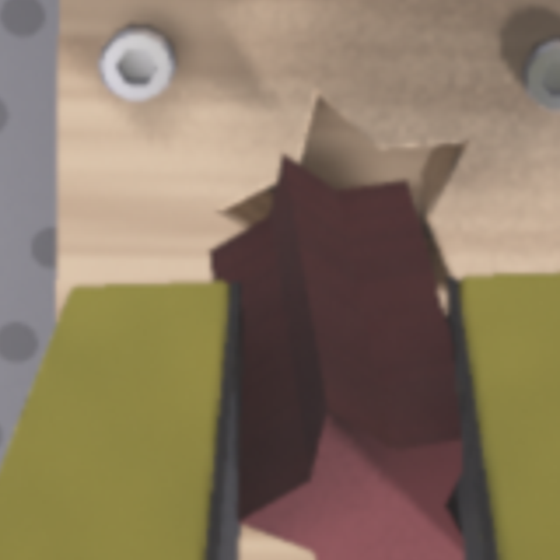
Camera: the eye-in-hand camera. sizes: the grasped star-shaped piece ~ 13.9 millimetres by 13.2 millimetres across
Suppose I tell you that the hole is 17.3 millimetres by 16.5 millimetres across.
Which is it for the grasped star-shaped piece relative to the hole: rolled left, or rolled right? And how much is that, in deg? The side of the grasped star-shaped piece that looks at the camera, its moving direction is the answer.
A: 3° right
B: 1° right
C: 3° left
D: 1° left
C
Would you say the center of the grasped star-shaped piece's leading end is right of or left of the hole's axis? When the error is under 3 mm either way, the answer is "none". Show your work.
Tip at [319, 242], hole at [354, 214]
Gap along the axis ≈ 8.1 mm
Pushed straight in, it lands at [319, 195]
Its miss has a component of 34.6 px left
Scale that way ≈ 14.34 px/mm
Offset = 34.6 / 14.34 = 2.4 mm
Answer: none
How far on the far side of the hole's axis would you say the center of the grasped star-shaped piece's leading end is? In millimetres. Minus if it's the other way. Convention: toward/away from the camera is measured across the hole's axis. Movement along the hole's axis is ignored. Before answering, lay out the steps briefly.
Tip at [319, 242], hole at [354, 214]
Gap along the axis ≈ 8.1 mm
Pushed straight in, it lands at [319, 195]
Its miss has a component of 19.2 px toward the camera
Scale that way ≈ 13.54 px/mm
Offset = 19.2 / 13.54 = 1.4 mm
Answer: -1.4
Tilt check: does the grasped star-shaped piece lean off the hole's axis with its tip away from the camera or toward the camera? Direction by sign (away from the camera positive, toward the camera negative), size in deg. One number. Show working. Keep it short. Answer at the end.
Tip at [319, 242]
20 mm back along its center line: [355, 427]
If it were straight, that would be at [319, 381]
The difference has a component of 49.7 px away from the camera
At about 16.17 px/mm, that's 49.7 / 16.17 = 3.1 mm
Its rear end leans asin(3.1 / 20) = 9° that way, so its tip points toward the camera
Answer: -9
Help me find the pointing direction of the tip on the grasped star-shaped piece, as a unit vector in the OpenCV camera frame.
[-0.11, -0.34, 0.93]
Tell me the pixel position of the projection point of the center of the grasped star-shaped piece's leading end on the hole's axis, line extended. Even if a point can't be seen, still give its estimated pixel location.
[356, 261]
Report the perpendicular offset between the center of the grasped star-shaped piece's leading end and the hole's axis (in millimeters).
2.8
